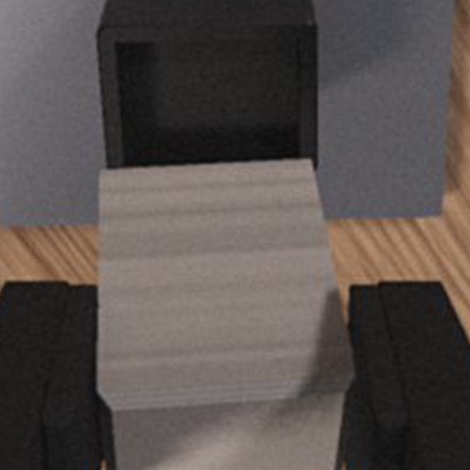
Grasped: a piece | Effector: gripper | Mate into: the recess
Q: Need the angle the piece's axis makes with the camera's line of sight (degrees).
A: 48 deg
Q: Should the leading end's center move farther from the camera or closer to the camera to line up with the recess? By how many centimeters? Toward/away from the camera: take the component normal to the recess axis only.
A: farther, 0.01 cm
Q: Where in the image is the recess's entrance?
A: (209, 103)
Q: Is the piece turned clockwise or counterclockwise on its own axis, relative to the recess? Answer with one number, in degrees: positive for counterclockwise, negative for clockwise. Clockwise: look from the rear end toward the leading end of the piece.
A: -2
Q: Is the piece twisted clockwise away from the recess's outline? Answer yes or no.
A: Yes
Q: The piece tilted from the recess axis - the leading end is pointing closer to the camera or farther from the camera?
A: closer
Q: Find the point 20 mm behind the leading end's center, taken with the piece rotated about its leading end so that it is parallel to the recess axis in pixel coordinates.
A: (199, 361)
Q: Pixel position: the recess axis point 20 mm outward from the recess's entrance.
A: (205, 204)
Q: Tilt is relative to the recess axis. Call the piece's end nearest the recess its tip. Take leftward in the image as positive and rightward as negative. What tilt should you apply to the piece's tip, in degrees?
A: -6°
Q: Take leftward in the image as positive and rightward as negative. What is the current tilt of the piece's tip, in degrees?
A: 6°
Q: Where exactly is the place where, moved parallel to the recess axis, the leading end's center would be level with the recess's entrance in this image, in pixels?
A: (209, 103)
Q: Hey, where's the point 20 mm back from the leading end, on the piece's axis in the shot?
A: (223, 405)
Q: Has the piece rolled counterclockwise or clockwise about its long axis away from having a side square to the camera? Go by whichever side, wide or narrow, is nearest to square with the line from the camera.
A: clockwise
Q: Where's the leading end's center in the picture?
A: (205, 211)
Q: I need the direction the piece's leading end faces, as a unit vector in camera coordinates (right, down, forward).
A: [-0.09, -0.59, 0.81]
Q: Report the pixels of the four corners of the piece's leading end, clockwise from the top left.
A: (111, 169), (297, 159), (291, 249), (117, 259)
